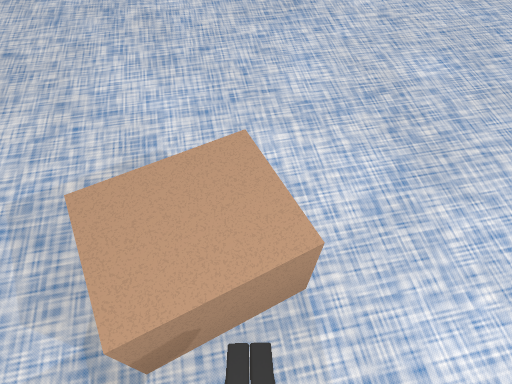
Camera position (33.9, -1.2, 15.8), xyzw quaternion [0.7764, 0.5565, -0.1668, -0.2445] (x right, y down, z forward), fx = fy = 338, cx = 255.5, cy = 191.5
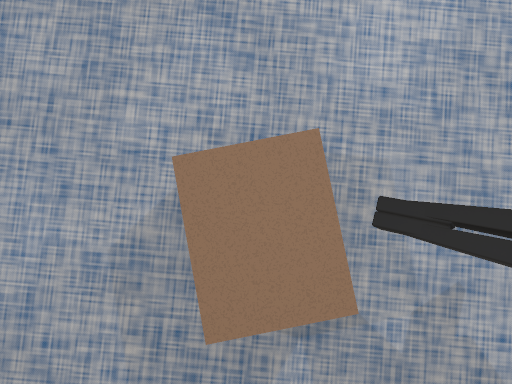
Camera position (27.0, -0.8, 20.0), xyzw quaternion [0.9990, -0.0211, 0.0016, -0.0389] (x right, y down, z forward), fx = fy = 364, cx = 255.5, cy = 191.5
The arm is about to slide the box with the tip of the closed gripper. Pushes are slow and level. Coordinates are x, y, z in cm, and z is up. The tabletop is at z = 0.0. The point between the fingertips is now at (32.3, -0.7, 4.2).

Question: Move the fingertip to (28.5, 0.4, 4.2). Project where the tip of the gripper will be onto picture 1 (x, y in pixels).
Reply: (245, 242)

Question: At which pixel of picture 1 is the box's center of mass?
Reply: (197, 247)

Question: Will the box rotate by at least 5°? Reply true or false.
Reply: true

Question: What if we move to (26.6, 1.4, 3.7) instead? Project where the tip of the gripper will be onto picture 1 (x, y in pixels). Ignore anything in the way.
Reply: (254, 203)

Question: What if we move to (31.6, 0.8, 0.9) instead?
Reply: (279, 337)

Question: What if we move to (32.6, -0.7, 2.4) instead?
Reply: (252, 375)

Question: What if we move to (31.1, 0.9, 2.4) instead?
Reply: (279, 317)
